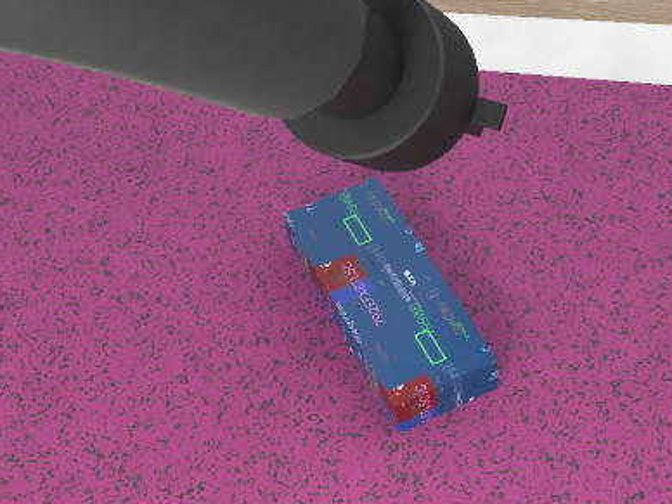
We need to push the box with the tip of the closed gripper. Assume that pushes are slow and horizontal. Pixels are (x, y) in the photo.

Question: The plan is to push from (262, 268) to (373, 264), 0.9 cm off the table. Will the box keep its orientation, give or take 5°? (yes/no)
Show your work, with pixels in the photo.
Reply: In the photo, it goes mostly right.
The center of mass is at (387, 298). Projected to the push's height, it's at (387, 303).
The push's line passes above the center of mass.
Pushing right, above the center of mass, turns it clockwise.
Answer: no
